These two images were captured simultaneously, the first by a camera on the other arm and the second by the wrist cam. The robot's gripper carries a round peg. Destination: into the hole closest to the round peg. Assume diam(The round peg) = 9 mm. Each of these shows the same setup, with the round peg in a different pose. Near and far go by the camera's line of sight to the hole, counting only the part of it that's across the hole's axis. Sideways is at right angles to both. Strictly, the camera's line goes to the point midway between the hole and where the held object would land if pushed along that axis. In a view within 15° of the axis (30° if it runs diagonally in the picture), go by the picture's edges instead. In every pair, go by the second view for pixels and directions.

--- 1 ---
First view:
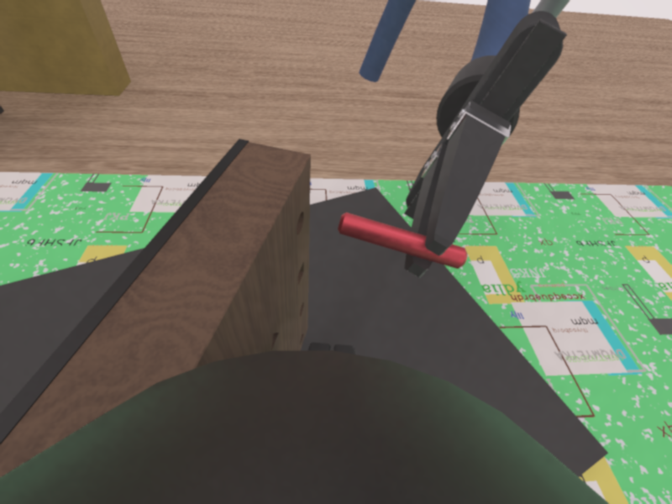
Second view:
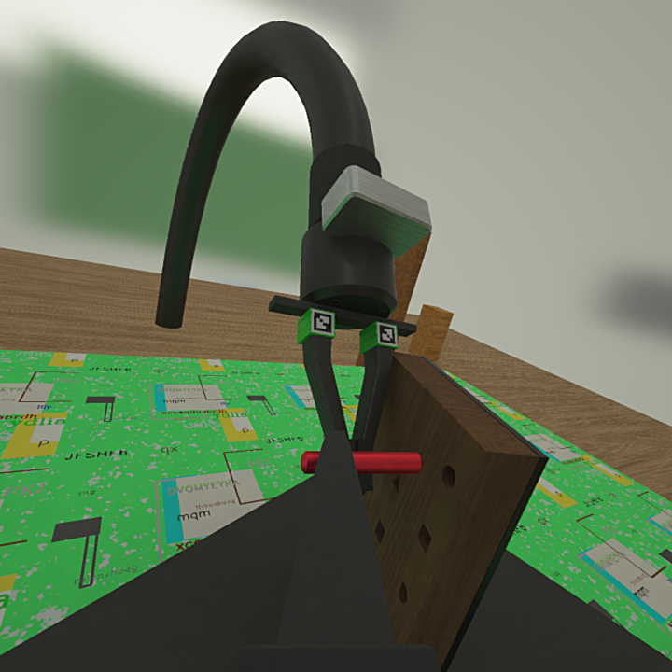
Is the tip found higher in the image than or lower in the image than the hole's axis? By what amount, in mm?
4.8 mm higher
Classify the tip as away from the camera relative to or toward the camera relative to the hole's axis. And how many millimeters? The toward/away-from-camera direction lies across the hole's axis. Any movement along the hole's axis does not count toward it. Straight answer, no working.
3.2 mm toward
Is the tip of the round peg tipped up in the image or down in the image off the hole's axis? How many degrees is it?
5 deg up
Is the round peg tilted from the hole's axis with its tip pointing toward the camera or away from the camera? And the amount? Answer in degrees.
3 deg toward
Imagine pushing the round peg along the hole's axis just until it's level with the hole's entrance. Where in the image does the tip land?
(452, 466)

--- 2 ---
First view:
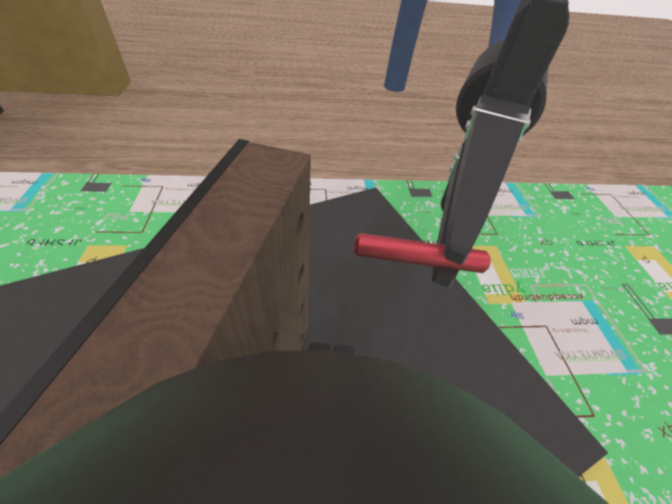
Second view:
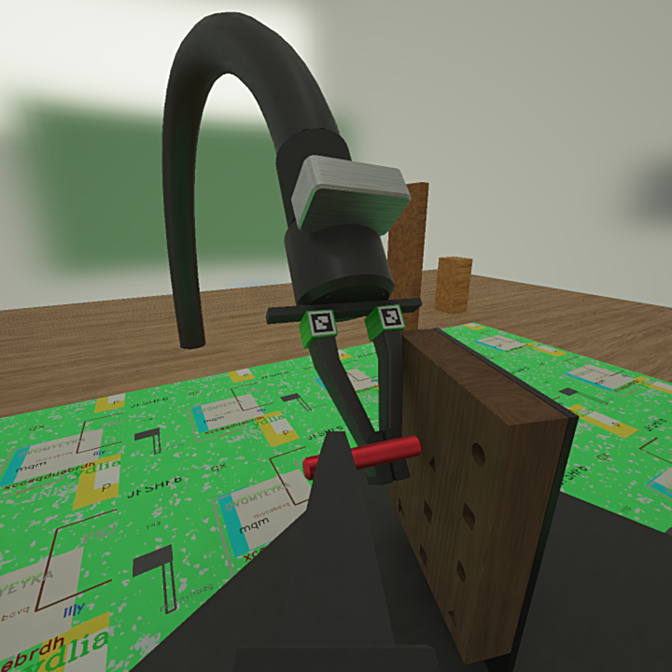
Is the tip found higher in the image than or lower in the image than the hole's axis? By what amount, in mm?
7.4 mm higher
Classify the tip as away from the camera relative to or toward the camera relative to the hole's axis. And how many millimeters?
3.8 mm away
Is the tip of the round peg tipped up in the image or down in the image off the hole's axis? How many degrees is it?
4 deg up
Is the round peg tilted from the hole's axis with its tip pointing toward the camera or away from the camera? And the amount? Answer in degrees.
5 deg away
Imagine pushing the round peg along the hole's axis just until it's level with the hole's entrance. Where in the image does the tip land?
(469, 438)
